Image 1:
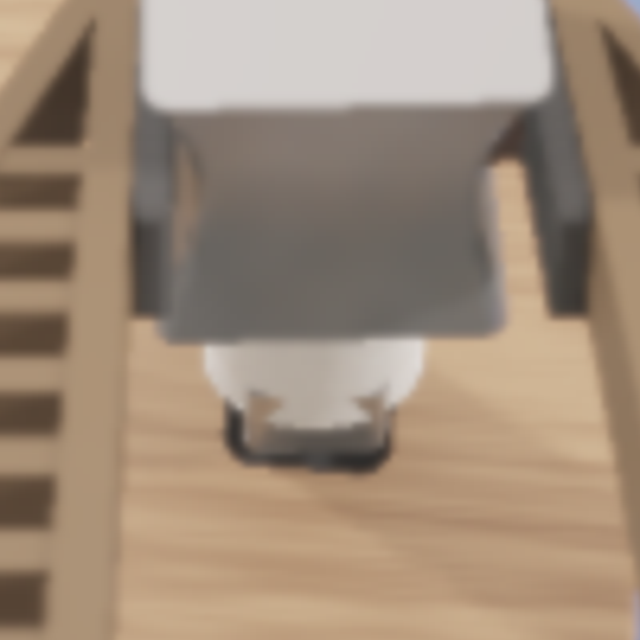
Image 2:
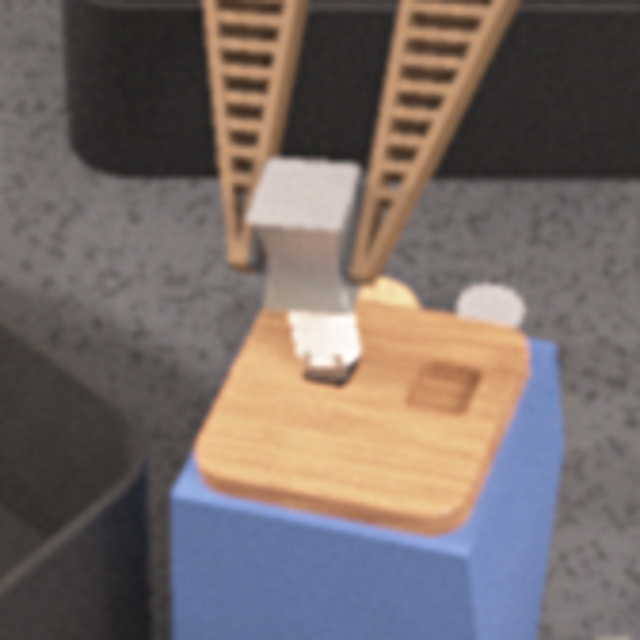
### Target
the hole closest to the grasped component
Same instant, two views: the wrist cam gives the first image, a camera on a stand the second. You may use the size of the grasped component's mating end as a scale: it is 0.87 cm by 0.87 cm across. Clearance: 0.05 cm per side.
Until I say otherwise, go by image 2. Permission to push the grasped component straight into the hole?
No. Twist the grasped component 6.4° clockwise, as seen from its tail end. Then push it straight in.
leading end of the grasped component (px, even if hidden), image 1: (311, 389)
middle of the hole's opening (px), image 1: (311, 391)
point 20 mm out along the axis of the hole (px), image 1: (320, 236)
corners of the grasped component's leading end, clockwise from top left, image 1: (242, 330), (374, 327), (382, 450), (247, 453)
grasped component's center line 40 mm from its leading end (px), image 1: (332, 43)
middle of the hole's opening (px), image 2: (331, 367)
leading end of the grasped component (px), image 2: (330, 365)
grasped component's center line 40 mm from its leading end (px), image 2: (309, 228)
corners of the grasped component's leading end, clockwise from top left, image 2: (316, 349), (354, 353), (345, 382), (306, 378)
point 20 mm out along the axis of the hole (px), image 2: (320, 300)
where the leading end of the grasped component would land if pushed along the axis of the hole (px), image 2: (330, 367)
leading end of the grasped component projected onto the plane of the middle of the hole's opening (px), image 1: (311, 392)
